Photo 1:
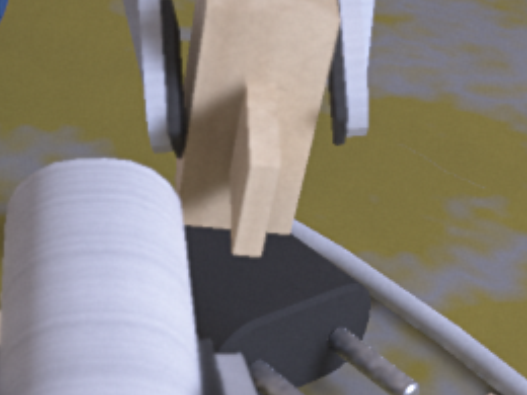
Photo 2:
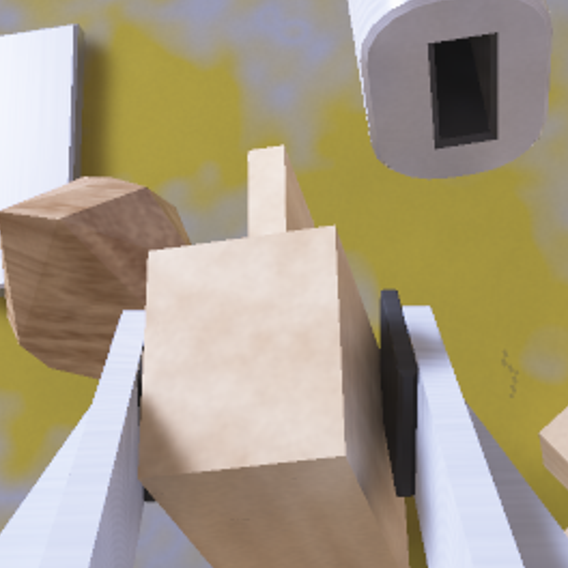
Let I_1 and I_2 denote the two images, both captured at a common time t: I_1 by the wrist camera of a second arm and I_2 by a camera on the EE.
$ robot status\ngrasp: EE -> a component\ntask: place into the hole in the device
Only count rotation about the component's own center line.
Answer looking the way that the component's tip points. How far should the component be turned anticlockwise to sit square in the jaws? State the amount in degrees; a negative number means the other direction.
-13
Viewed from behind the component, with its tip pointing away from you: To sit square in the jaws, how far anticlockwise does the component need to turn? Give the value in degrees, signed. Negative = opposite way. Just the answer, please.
-13
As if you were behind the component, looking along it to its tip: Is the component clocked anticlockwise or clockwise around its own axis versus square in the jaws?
Anticlockwise
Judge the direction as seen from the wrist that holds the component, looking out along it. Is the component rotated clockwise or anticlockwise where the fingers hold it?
Anticlockwise
